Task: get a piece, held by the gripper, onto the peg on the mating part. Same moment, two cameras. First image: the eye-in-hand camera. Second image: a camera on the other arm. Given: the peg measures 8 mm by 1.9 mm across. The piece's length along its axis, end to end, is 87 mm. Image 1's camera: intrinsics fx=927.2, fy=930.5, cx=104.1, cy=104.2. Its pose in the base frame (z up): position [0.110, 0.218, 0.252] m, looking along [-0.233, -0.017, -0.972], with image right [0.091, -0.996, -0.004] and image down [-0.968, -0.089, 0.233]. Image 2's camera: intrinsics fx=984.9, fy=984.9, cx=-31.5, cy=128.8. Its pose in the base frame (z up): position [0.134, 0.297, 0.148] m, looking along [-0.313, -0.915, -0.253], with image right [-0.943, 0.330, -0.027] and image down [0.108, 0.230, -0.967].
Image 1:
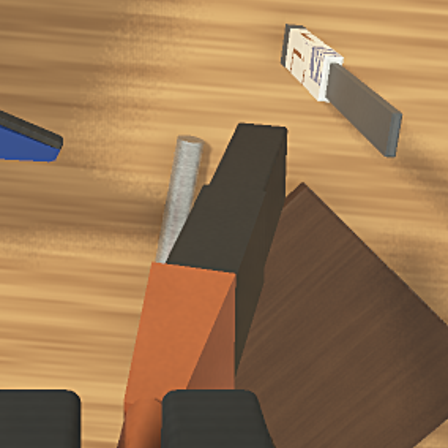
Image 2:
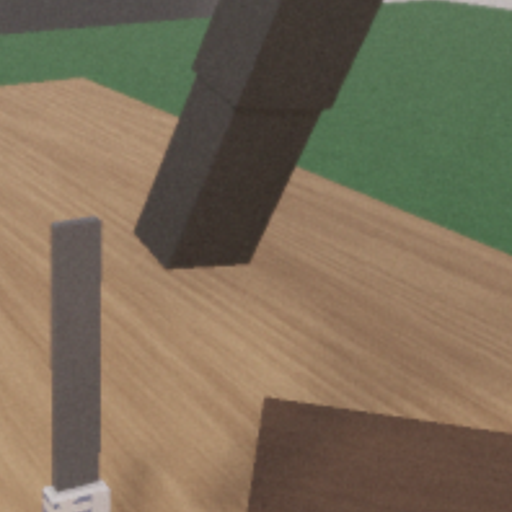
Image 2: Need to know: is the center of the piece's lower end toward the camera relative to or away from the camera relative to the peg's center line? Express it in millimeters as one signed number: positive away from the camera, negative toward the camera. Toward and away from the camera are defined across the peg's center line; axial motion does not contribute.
-17.3
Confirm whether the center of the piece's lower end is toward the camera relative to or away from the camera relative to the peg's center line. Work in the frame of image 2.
toward
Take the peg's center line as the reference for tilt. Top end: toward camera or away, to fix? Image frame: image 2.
away
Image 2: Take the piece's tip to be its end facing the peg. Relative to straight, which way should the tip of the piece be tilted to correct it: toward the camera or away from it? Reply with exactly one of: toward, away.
toward
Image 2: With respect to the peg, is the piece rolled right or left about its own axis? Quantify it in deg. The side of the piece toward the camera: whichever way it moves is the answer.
right, 6 deg
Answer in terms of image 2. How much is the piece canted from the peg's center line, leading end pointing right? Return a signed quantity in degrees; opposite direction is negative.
-18
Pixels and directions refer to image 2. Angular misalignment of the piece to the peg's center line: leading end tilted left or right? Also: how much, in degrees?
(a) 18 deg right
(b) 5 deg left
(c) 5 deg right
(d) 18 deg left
d
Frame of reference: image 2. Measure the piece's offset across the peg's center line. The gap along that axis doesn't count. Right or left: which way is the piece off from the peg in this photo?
It's off to the right.
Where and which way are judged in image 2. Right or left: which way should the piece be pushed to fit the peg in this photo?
It should be pushed to the left.
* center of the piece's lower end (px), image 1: [261, 162]
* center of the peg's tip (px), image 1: [394, 136]
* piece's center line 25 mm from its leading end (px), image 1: [233, 234]
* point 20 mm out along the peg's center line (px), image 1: [433, 170]
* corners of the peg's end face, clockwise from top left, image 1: [395, 116], [400, 116], [393, 155], [388, 155]
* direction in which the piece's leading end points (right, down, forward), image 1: [0.32, -0.38, 0.87]
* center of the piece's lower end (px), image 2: [190, 249]
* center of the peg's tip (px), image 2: [76, 219]
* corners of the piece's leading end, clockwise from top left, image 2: [130, 232], [214, 229], [250, 266], [164, 271]
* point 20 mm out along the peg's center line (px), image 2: [76, 94]
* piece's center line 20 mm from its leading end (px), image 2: [246, 122]
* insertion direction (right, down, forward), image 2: [0.03, 0.97, 0.25]
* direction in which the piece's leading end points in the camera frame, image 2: [-0.25, 0.86, 0.45]
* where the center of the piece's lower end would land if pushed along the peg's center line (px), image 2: [190, 266]
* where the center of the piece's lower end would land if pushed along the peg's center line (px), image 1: [259, 158]
